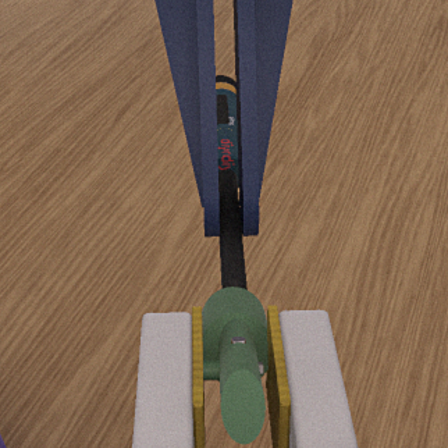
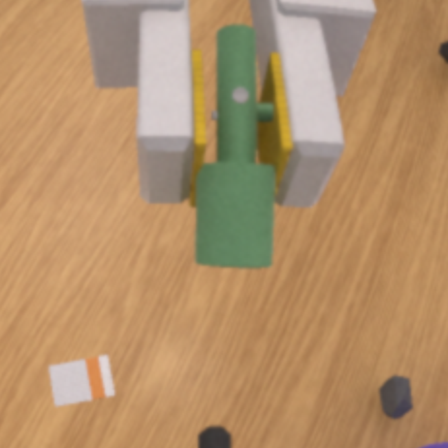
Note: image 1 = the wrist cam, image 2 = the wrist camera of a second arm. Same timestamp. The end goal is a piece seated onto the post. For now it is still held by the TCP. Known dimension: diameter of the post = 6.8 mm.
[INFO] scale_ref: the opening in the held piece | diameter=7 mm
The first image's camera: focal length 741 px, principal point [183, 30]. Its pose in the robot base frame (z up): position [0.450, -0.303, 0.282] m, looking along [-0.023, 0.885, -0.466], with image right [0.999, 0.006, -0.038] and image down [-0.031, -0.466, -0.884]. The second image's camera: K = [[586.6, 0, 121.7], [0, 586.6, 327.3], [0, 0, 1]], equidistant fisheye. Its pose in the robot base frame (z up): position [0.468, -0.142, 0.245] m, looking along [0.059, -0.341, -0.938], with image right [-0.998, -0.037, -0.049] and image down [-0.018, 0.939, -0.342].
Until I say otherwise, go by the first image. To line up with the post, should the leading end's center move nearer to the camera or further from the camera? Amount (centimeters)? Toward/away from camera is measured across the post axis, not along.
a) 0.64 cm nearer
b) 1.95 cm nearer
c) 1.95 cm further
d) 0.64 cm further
c

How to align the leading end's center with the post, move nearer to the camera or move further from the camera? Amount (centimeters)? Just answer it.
Further, 1.95 cm

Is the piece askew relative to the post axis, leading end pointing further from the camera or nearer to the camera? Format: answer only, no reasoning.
Further

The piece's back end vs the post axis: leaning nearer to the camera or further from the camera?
Nearer
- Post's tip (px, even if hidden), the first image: [234, 294]
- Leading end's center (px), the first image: [233, 319]
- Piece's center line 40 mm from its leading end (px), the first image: [242, 399]
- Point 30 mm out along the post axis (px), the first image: [242, 394]
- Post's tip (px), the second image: [215, 427]
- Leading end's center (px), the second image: [233, 264]
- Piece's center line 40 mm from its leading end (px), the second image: [236, 47]
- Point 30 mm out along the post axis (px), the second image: [213, 286]
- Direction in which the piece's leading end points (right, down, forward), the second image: [-0.01, 0.98, 0.19]
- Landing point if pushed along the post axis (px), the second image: [236, 410]
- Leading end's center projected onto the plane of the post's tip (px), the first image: [227, 236]

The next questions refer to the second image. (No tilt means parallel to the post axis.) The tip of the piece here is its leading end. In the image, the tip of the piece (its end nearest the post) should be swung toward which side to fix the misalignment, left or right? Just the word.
right

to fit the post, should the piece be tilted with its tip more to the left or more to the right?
right

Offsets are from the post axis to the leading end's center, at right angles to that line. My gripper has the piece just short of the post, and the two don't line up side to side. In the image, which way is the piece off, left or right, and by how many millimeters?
Right, 4.0 mm

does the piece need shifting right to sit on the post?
no
